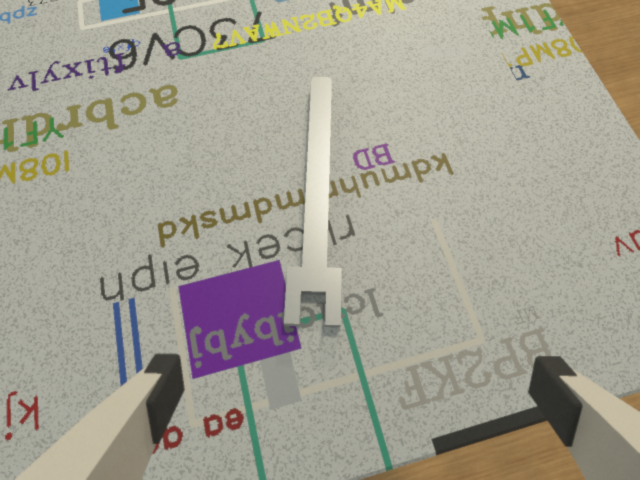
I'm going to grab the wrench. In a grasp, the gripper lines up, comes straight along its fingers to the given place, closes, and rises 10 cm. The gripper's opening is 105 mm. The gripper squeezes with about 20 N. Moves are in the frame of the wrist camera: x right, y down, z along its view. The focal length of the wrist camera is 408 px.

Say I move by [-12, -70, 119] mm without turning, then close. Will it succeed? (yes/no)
yes

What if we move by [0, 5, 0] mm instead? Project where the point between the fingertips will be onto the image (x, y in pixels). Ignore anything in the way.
[356, 389]

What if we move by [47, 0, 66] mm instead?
[445, 327]

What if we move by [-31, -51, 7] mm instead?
[258, 206]

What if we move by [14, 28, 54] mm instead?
[377, 398]

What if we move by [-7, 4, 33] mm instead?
[331, 355]

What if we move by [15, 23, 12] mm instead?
[397, 431]

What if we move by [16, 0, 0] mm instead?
[407, 373]
